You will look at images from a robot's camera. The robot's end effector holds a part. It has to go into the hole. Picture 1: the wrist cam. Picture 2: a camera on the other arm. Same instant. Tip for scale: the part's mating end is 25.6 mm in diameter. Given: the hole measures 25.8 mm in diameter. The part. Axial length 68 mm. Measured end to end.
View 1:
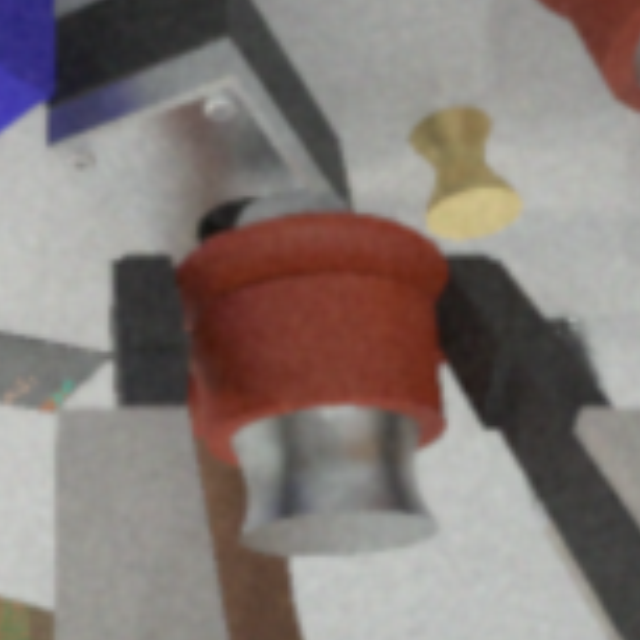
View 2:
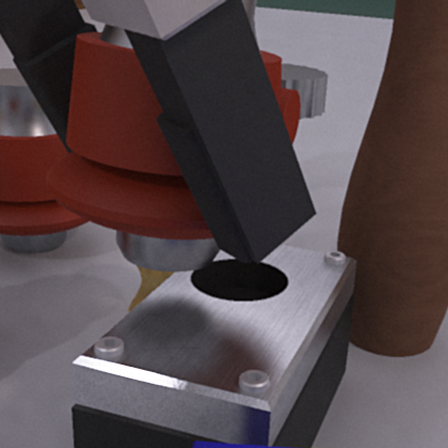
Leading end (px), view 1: (292, 216)
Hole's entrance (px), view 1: (250, 227)
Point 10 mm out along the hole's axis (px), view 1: (254, 263)
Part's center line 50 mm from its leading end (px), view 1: (324, 441)
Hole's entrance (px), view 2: (239, 278)
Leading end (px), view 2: (168, 254)
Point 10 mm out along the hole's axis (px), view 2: (241, 243)
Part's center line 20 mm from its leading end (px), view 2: (173, 175)
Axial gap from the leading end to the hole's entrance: 9 mm
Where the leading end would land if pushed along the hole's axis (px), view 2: (168, 288)
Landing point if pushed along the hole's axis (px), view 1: (286, 181)
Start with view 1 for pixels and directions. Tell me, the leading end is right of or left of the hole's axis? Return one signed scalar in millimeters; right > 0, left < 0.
10
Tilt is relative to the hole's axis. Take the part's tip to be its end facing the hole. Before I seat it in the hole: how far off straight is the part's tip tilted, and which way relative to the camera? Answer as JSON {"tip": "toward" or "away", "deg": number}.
{"tip": "toward", "deg": 3.8}
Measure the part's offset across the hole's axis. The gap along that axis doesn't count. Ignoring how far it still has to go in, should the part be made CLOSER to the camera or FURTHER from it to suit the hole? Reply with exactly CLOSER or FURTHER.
FURTHER
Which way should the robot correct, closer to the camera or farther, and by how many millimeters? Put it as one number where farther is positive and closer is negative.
+17 mm
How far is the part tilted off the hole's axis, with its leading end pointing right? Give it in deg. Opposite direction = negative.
0.7
